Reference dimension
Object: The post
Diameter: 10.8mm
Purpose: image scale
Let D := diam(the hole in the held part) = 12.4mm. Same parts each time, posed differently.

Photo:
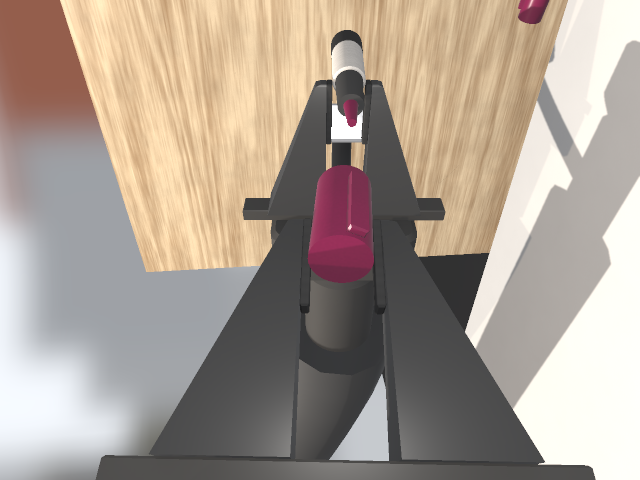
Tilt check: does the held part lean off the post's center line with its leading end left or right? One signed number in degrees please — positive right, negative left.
3

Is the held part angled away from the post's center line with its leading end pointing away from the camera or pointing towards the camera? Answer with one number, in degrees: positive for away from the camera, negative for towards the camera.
10
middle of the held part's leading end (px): (344,187)
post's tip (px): (352,123)
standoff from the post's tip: 31 mm

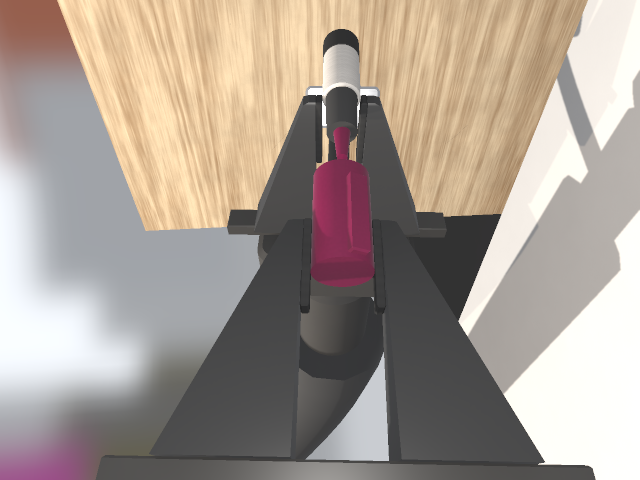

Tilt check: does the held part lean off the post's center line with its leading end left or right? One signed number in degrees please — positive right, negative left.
0

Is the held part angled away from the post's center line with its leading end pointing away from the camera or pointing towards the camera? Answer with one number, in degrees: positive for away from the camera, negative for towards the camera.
0
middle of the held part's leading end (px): (341,177)
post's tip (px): (342,157)
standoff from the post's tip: 8 mm

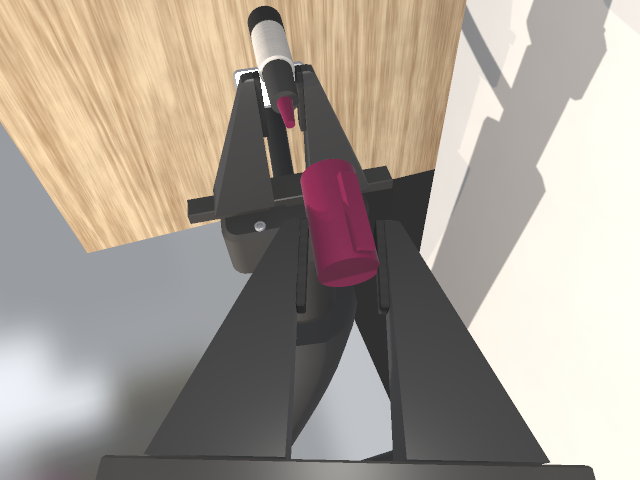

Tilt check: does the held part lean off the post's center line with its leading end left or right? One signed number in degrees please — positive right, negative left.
3

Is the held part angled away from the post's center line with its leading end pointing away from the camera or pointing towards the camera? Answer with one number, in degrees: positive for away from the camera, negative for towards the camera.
1
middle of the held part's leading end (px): (327,176)
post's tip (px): (290,124)
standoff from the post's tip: 25 mm

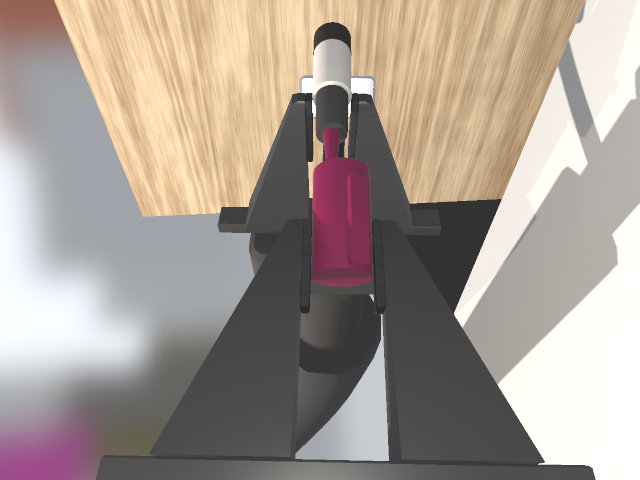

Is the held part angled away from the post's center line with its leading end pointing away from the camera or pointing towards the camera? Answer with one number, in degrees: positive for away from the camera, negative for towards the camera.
-7
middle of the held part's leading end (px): (341,172)
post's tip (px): (331,160)
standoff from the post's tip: 4 mm

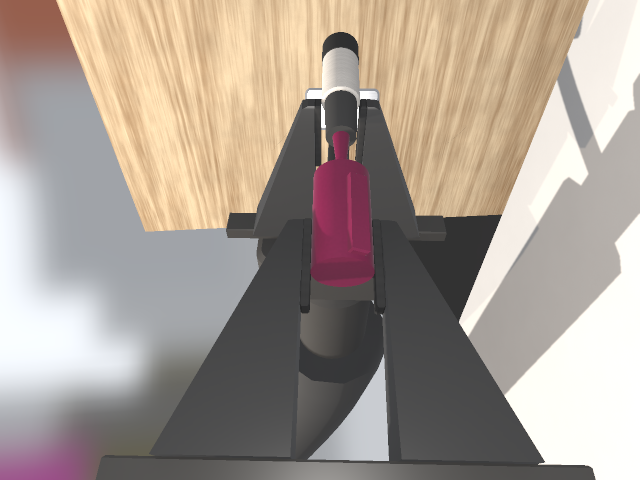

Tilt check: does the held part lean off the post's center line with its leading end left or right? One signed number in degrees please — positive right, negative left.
0

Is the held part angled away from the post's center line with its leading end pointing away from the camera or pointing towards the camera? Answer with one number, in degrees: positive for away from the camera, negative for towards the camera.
0
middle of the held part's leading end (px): (341,177)
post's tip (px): (341,162)
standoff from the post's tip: 6 mm

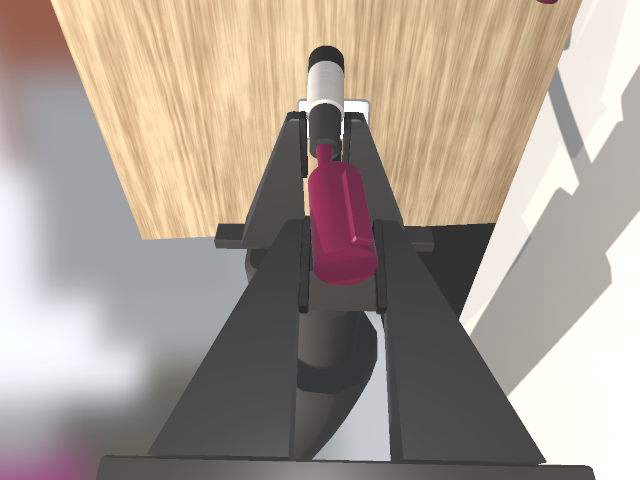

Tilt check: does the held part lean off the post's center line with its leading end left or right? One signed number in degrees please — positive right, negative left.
-5

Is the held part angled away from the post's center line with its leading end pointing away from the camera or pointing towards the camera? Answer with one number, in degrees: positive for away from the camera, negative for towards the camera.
7
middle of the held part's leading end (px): (335,181)
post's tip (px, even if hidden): (324,174)
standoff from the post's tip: 3 mm

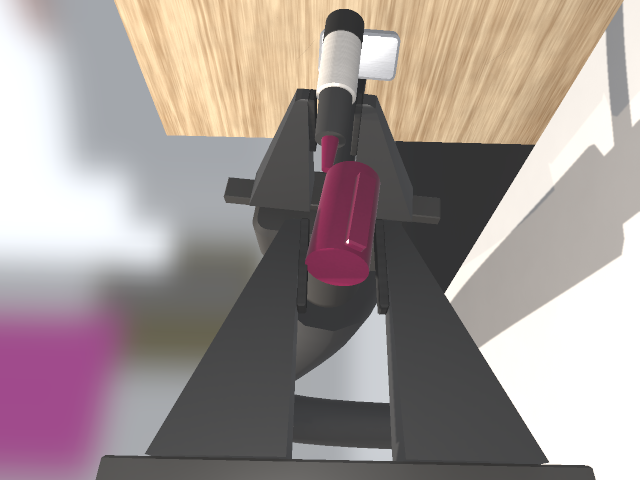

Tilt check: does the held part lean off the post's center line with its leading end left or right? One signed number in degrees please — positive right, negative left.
4

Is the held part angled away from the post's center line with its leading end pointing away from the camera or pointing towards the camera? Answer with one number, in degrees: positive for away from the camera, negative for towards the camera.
19
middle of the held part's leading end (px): (352,181)
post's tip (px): (326,170)
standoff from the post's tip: 3 mm

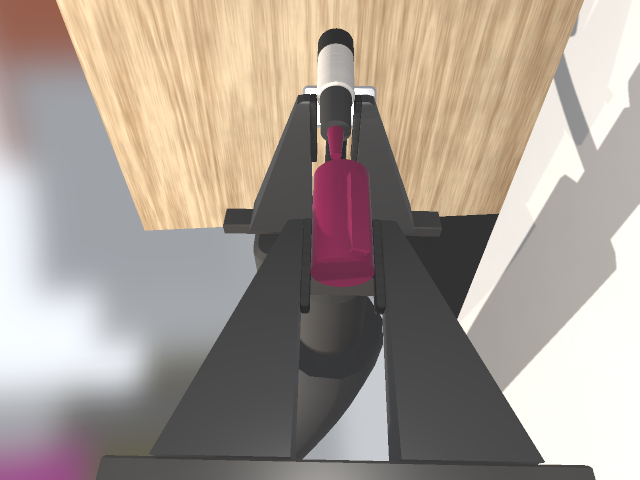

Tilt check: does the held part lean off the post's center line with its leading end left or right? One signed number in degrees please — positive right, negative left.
0

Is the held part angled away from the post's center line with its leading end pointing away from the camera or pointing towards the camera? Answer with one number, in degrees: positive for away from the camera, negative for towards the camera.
0
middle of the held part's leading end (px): (341,177)
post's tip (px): (335,156)
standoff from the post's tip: 8 mm
